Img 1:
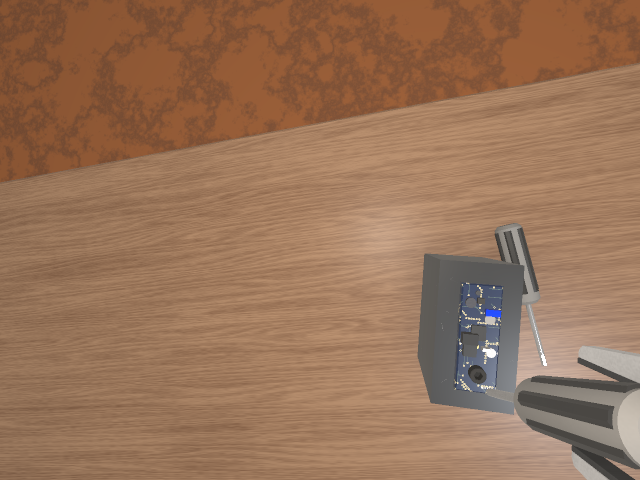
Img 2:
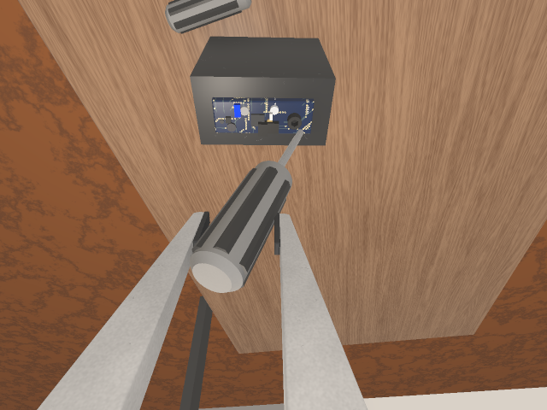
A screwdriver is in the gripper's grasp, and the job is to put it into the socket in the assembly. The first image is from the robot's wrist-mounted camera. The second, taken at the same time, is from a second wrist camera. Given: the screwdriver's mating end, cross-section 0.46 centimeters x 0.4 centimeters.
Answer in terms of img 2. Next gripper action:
Swing the screwdriver's back end 18° right and 8° farther from the camera, pivoting on its tip. Turn it 18° counterclockwise, as seen from its back end. Move the screwdriver 3.4 mm left and 1.8 mm farther from the camera. Then guide it straight in.
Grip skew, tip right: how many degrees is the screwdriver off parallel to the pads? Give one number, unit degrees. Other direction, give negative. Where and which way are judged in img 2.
18
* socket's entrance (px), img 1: (478, 376)
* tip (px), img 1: (489, 392)
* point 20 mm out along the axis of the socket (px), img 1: (487, 389)
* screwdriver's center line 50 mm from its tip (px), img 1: (528, 401)
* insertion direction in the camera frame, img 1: [0.18, -0.01, 0.98]
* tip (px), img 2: (300, 132)
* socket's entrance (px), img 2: (294, 123)
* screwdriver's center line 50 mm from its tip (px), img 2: (278, 169)
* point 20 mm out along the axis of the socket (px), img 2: (296, 138)
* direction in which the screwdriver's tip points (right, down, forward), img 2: [0.32, -0.59, 0.74]
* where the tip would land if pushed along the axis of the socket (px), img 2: (299, 120)
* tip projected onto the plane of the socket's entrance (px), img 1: (482, 381)
